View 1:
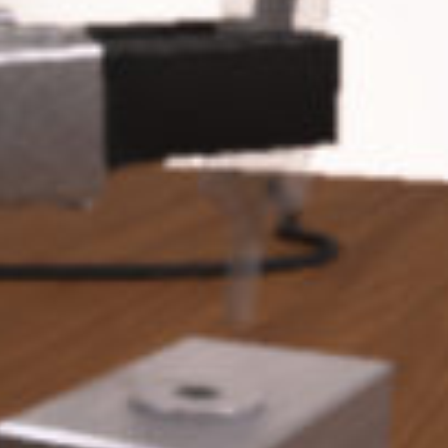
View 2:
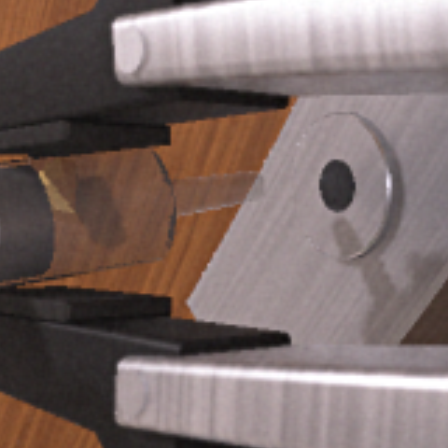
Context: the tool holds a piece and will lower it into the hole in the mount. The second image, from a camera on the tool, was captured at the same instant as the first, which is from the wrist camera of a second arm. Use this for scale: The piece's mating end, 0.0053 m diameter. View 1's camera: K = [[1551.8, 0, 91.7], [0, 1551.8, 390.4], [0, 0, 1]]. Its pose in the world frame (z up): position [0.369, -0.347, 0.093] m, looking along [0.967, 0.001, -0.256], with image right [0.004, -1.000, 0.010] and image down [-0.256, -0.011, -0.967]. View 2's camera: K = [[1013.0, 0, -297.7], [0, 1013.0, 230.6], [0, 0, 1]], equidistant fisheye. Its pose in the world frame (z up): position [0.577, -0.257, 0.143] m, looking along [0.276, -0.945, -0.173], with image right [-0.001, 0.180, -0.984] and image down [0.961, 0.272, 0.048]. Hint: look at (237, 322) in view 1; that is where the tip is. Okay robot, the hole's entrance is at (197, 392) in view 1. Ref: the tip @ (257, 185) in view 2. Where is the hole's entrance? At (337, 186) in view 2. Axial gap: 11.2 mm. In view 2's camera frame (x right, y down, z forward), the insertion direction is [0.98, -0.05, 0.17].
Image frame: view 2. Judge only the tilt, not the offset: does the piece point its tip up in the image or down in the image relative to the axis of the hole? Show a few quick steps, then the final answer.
Tip at (257, 185)
30 mm back along its center line: (78, 213)
If it were straight, that would be at (89, 191)
The difference has a component of 21.4 px down in the image
At about 7.52 px/mm, that's 21.4 / 7.52 = 2.8 mm
Its back end leans asin(2.8 / 30) = 5° that way, so its tip points up in the image
Final answer: up
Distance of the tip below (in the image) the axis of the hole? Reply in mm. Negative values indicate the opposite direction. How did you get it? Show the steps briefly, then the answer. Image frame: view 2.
Tip at (257, 185), hole at (337, 186)
Gap along the axis ≈ 11.2 mm
Pushed straight in, it lands at (309, 183)
Its miss has a component of 3.6 px up in the image
Scale that way ≈ 6.76 px/mm
Offset = 3.6 / 6.76 = 0.5 mm
Final answer: -0.5
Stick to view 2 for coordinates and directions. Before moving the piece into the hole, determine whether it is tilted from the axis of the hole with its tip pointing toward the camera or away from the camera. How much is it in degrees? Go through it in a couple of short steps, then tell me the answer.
If it were straight, the piece would be seen about 49° from end-on
It's seen about 56° from end-on
Its back end leans 56 - 49 = 7° away from the camera, so its tip points toward the camera
Final answer: 7 degrees toward
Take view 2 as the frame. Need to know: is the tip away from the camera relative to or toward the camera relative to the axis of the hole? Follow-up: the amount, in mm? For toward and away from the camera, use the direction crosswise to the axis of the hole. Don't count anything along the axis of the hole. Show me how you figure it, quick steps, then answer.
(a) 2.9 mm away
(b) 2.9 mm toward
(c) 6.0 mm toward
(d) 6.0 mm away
View 2: tip at (257, 185), hole at (337, 186)
View 1: tip at (237, 322), hole at (197, 392)
Let g be the gap along the axis, d the offset away from view 2's camera, and s the offset downward in view 2
s ≈ -0.5 mm
In view 2 it looks 12.1 mm out along the axis: 0.7 g + 0.72 d = 12.1
In view 1 it looks 5.9 mm across the axis (right is positive): 0.95 d - 0.33 s = 5.9
Solving: g = 11.1 mm, d = 6.0 mm
Final answer: d
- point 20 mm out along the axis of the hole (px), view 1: (201, 267)
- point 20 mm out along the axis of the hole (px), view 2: (239, 189)
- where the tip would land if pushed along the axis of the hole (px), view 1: (234, 391)
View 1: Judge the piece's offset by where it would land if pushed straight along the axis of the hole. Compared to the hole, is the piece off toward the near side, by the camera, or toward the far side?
Toward the far side, 1.5 mm.
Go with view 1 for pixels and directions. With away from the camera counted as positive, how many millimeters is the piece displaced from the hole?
1.5 mm
